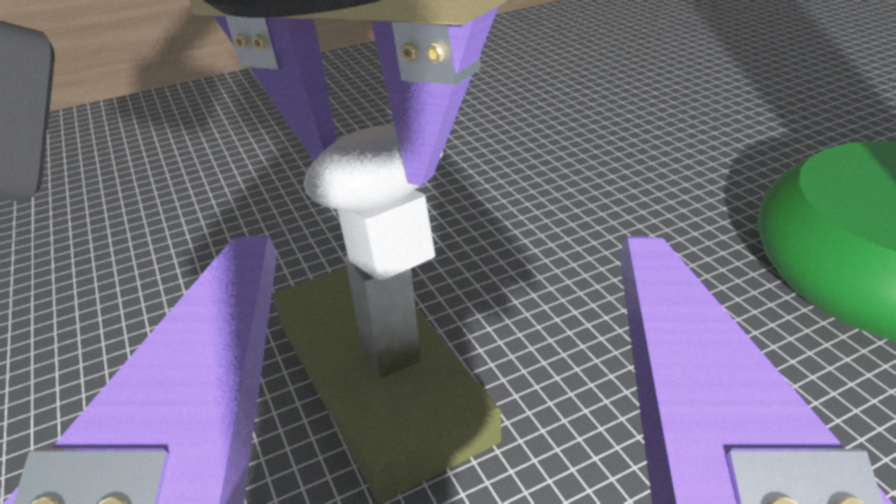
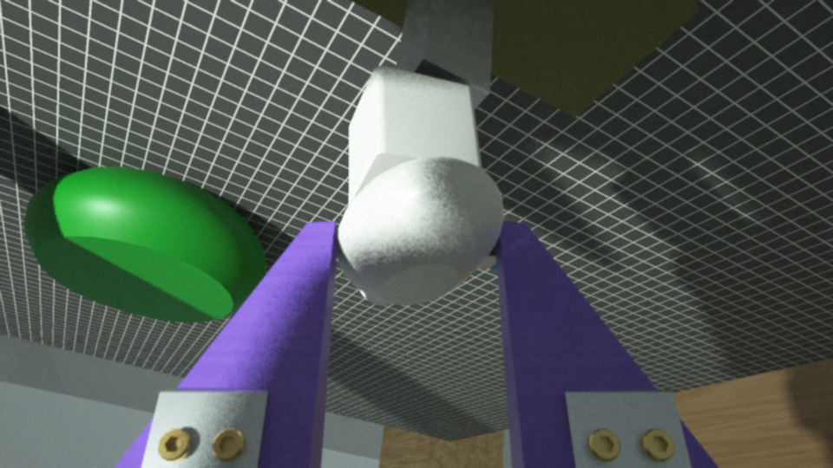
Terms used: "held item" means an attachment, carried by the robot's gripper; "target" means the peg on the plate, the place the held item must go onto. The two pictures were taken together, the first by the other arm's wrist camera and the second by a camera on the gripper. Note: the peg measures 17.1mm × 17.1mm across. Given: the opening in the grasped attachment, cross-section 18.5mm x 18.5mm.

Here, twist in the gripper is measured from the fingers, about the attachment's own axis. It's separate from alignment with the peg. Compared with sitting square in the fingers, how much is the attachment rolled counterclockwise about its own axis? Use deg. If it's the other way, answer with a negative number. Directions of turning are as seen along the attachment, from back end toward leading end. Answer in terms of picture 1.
-21
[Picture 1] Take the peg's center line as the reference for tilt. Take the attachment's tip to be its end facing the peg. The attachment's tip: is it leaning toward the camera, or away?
toward
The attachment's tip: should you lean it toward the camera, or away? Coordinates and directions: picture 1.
away
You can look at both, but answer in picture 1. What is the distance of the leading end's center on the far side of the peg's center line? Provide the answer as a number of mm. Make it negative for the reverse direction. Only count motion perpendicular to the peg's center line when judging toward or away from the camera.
-4
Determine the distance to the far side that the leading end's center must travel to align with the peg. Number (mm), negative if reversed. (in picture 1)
4
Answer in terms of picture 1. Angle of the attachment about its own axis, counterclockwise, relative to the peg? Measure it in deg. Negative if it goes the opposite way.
7
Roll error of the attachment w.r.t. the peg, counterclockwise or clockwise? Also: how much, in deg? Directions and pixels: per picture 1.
counterclockwise, 7°
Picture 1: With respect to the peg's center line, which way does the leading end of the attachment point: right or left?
right
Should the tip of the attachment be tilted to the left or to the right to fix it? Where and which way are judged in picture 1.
The tip should be tilted to the left.
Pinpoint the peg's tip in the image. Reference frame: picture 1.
(377, 260)
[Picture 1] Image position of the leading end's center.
(391, 258)
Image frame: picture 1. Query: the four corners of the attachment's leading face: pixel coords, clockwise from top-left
(347, 259), (402, 236), (437, 256), (379, 282)
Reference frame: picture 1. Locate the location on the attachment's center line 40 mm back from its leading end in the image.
(369, 146)
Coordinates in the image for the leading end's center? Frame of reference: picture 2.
(408, 108)
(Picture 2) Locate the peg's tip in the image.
(438, 100)
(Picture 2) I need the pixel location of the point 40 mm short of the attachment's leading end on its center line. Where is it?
(417, 269)
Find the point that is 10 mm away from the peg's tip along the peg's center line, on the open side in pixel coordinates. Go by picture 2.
(434, 132)
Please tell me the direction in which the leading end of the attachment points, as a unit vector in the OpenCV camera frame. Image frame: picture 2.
[-0.05, -0.89, 0.46]
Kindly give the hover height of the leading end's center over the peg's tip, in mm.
3 mm
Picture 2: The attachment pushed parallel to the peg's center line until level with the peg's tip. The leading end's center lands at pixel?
(409, 98)
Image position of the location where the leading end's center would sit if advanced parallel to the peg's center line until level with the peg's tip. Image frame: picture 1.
(392, 265)
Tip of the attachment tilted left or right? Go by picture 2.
Left
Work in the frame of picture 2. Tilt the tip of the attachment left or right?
Right
